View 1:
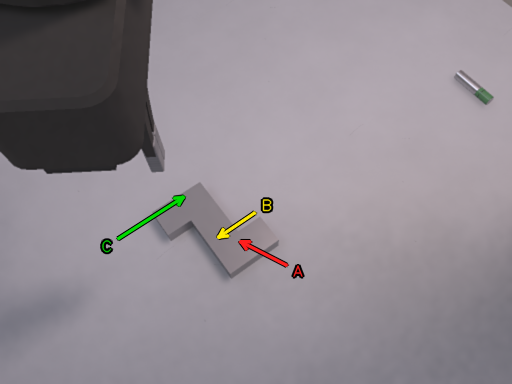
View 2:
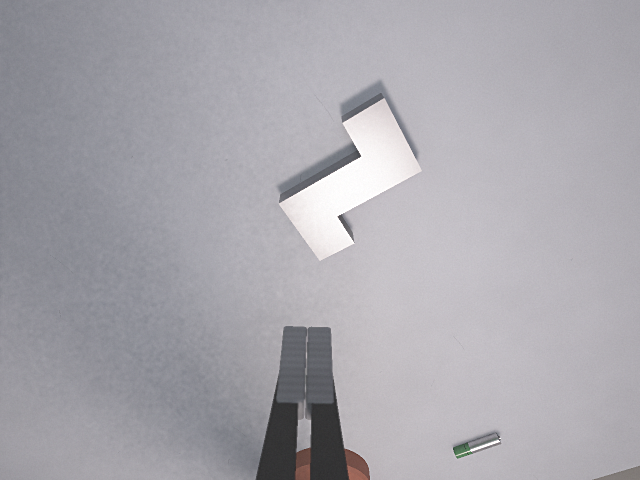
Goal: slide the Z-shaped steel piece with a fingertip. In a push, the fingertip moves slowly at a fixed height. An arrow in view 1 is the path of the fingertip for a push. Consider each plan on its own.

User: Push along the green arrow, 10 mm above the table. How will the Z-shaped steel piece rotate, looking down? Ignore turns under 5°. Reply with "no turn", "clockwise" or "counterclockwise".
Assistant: clockwise

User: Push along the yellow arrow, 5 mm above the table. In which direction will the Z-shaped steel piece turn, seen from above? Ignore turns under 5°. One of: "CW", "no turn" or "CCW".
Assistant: CW
